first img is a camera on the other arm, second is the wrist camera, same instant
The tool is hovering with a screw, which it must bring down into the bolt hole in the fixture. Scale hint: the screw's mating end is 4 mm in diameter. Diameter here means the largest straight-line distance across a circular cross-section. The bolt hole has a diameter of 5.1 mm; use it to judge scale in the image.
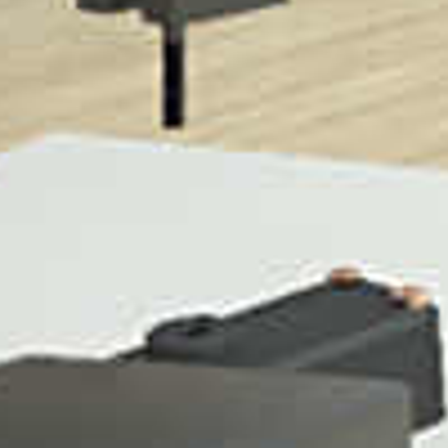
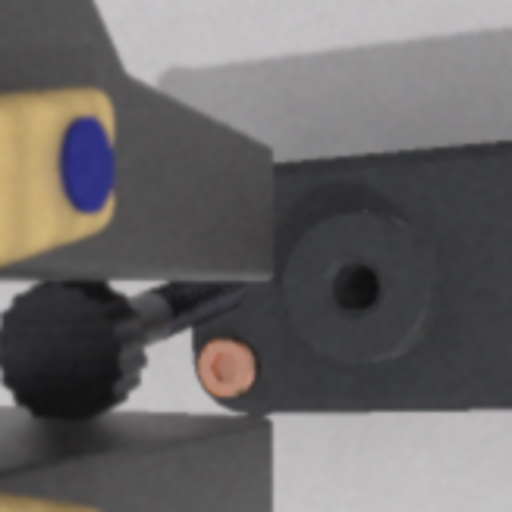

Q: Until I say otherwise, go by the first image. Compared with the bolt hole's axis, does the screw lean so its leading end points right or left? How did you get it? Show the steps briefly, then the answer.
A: Leading end at (173, 126)
10 mm back along its center line: (173, 66)
If it were straight, that would be at (167, 64)
The difference has a component of 5.5 px right
At about 6.35 px/mm, that's 5.5 / 6.35 = 0.9 mm
Its back end leans asin(0.9 / 10) = 5° that way, so its leading end points left
=> left
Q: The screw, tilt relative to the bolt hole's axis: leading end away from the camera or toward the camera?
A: away
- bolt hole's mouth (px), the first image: (192, 330)
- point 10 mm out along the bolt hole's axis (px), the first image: (187, 271)
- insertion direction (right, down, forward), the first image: [0.08, 0.98, 0.20]
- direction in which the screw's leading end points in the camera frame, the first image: [-0.01, 0.95, 0.33]
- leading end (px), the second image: (225, 286)
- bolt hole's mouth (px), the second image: (353, 287)
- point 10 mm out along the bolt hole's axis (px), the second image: (321, 286)
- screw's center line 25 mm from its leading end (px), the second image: (83, 344)
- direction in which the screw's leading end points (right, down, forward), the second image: [0.43, -0.16, 0.89]
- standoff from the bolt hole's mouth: 34.2 mm
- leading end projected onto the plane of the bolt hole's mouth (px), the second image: (352, 288)
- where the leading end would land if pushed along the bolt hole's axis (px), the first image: (192, 330)
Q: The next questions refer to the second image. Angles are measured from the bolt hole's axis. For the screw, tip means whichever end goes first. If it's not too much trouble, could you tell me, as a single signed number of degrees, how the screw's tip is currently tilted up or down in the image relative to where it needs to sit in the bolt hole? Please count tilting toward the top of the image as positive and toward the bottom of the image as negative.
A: +9°
